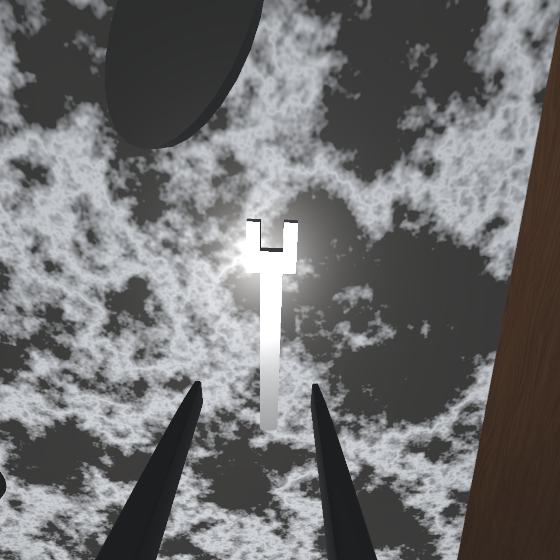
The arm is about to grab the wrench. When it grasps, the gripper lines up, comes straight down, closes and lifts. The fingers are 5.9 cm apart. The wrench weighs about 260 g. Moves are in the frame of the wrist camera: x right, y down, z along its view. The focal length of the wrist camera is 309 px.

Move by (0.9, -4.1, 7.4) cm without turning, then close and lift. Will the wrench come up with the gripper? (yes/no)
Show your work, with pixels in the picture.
Open fingertips: (237, 305) and (313, 307)
Their height above the table: 0.3 cm
Way in: clear.
The fingers overlap it by 0.6 cm from their tips.
Width at the pads: 1.5 cm
Once gripped, the pads press on it head-on.
Weight: about 260 g
Center of mass: (270, 329), 2.0 cm horizontally from the middle of where it's gripped
The pads can hold that.
Answer: yes
